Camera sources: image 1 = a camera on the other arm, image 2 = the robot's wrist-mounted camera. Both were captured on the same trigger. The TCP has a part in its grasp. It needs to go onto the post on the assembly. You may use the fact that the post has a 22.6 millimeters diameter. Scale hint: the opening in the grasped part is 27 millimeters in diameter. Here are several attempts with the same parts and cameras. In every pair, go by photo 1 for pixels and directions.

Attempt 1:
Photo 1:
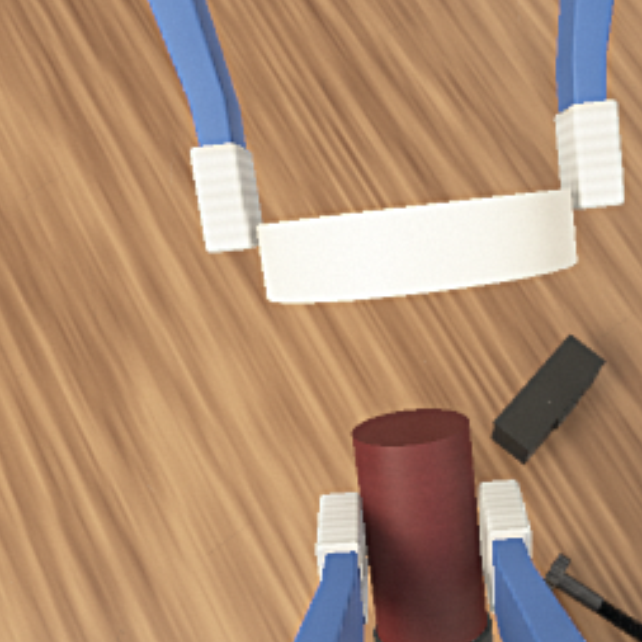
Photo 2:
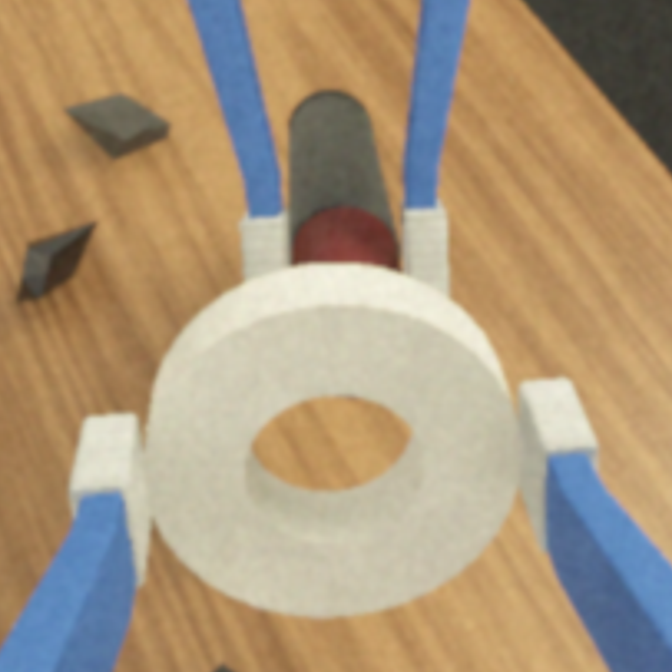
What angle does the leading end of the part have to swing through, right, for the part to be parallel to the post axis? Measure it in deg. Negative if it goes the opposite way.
-1
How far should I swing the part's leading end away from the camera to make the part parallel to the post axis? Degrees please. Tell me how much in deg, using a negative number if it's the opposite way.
4
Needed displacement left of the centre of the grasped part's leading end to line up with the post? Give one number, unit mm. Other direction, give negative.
5.1
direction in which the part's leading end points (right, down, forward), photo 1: [0.11, 0.97, 0.21]

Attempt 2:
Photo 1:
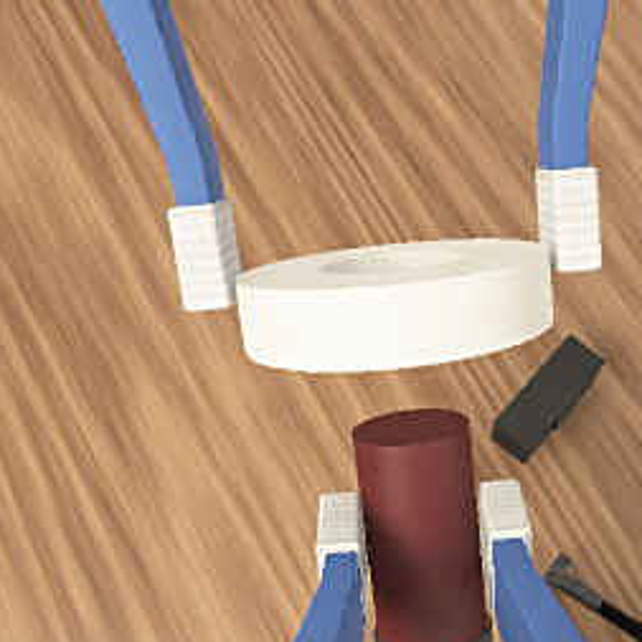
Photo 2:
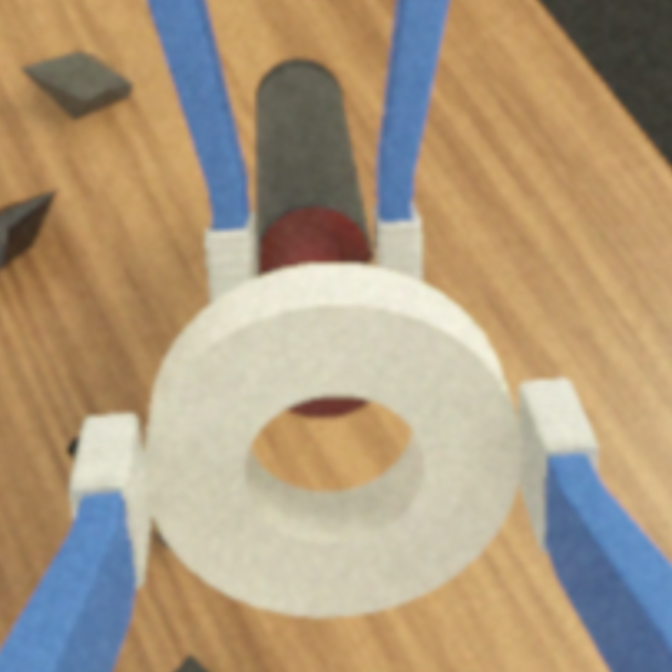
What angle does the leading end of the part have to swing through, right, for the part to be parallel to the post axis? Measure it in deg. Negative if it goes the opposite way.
0
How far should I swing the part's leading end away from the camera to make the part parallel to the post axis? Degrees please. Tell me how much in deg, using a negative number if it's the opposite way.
0
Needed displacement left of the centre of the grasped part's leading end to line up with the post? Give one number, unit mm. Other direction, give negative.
0.0
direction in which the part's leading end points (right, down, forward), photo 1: [0.09, 0.96, 0.28]

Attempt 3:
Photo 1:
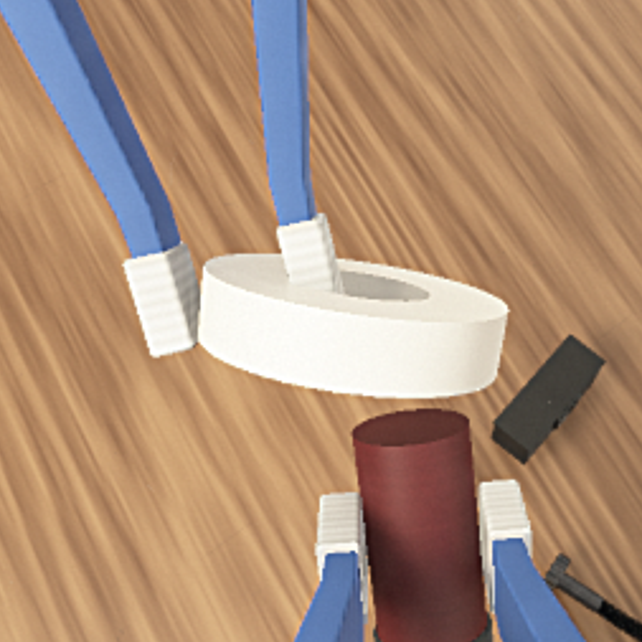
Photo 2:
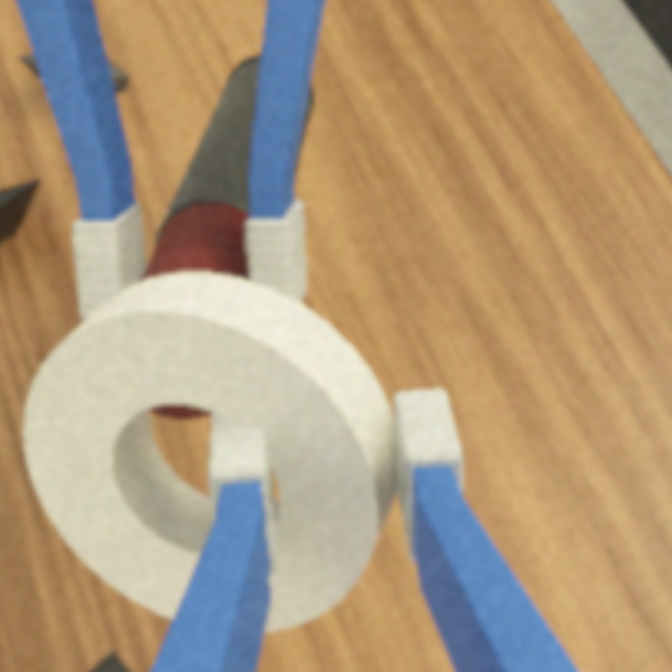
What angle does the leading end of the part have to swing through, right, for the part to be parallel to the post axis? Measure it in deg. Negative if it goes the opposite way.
14
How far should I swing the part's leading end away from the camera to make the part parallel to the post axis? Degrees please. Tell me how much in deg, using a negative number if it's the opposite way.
-2
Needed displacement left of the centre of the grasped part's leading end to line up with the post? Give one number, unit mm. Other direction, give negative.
-9.7
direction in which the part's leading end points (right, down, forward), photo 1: [-0.16, 0.95, 0.28]

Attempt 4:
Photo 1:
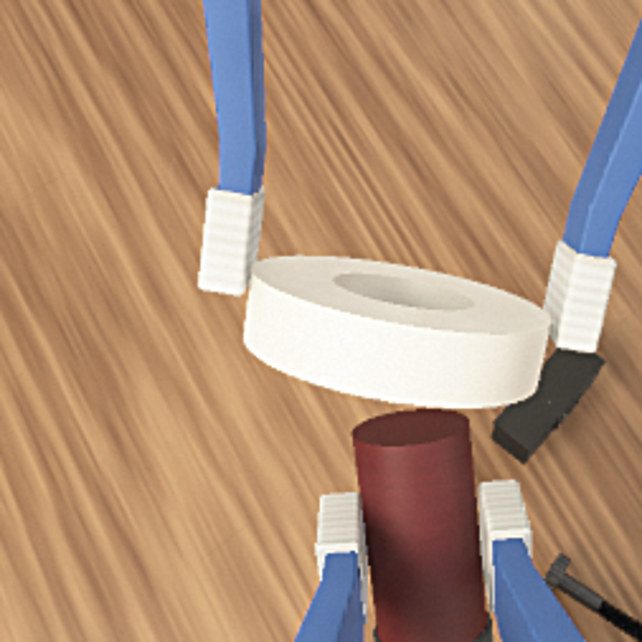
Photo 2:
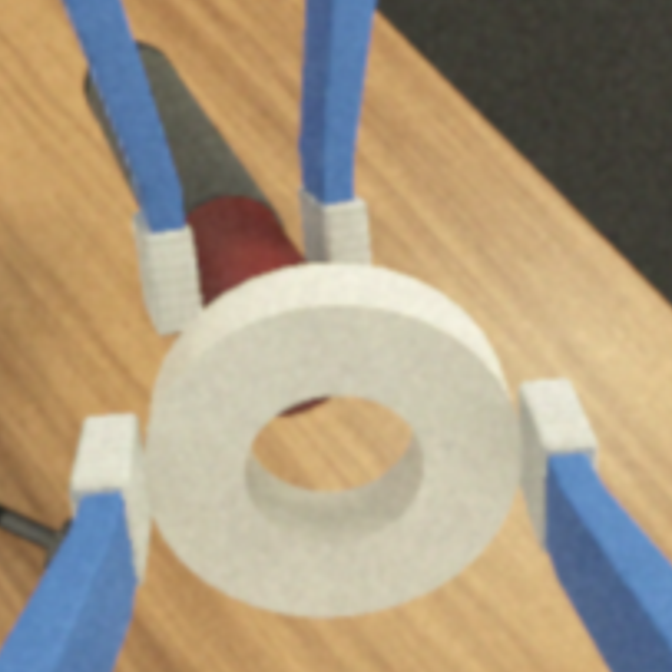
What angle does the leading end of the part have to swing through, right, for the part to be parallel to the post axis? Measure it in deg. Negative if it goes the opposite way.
16
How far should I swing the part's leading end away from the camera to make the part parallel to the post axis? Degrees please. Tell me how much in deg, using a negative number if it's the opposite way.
-2
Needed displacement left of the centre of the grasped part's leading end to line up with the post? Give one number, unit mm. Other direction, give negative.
-2.0
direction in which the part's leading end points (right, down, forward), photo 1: [-0.18, 0.94, 0.29]
